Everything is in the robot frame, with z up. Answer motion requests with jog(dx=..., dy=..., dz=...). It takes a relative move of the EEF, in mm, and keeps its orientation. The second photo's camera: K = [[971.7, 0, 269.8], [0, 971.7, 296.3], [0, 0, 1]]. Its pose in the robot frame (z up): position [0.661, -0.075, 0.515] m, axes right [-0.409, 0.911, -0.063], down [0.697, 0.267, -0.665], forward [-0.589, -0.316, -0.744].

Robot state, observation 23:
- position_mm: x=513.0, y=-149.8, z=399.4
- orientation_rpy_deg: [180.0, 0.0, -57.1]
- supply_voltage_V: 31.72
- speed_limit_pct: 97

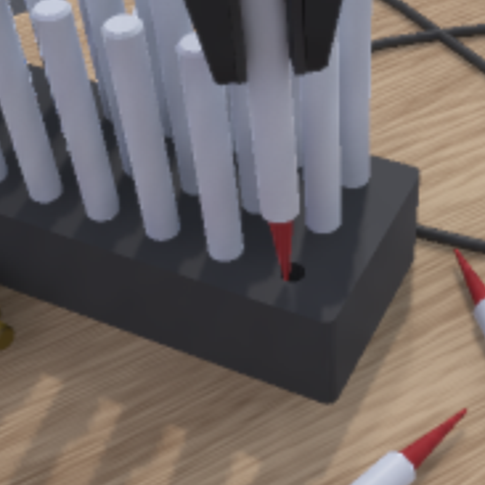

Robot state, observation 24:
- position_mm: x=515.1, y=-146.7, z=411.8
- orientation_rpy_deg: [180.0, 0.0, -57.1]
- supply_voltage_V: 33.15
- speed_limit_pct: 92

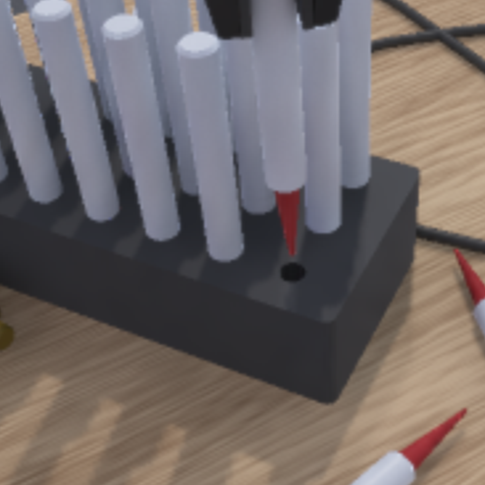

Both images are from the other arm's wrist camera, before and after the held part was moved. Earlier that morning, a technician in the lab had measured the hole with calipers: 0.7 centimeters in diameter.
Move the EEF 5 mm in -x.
jog(dx=-5.0, dy=0.0, dz=0.0)
